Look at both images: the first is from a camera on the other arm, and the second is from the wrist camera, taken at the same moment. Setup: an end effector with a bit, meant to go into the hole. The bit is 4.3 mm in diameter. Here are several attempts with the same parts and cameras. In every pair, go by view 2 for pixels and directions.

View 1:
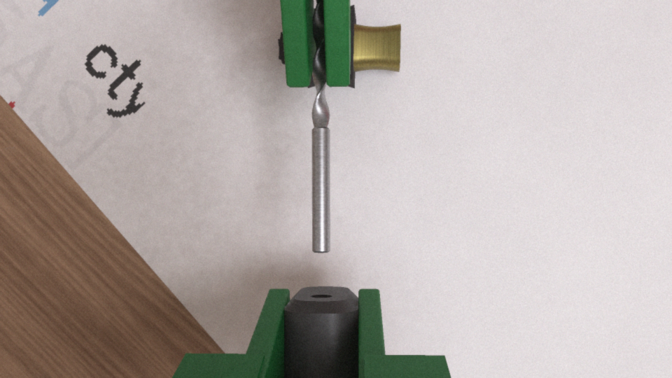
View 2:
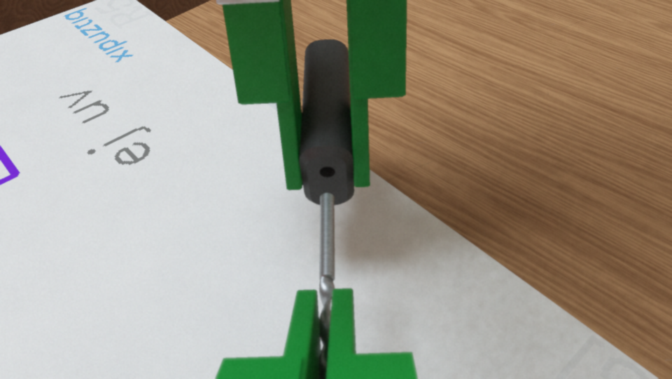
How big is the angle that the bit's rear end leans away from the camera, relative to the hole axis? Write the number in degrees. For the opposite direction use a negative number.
0
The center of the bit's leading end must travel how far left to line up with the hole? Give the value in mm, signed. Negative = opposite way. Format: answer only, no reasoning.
0.0
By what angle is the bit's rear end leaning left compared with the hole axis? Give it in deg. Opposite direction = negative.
0

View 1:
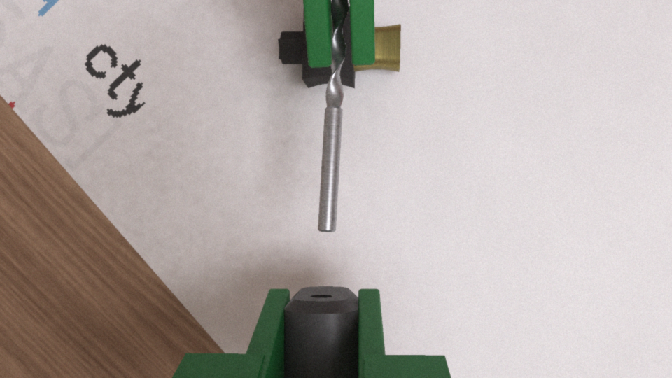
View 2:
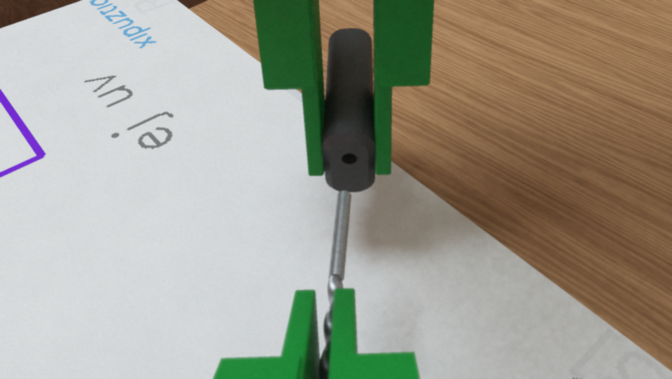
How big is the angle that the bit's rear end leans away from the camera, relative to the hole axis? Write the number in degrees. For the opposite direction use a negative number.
1
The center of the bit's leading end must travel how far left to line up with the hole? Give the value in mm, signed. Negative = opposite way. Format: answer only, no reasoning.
-1.4
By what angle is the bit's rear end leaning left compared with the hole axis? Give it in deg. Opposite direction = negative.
3
